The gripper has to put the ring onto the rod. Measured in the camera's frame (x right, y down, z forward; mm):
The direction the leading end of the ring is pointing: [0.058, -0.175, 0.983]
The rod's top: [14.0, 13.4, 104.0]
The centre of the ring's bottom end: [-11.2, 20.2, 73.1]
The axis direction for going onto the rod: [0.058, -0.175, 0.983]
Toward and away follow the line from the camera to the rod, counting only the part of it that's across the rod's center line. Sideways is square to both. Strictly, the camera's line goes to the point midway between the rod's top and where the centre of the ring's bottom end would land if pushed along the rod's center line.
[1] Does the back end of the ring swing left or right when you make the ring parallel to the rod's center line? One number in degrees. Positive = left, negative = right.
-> 0
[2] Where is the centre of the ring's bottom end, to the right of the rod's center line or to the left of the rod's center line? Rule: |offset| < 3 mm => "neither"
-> left
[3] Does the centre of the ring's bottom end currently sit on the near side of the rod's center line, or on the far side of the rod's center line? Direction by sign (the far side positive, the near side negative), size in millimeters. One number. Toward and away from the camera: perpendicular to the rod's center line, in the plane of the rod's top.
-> +3.8
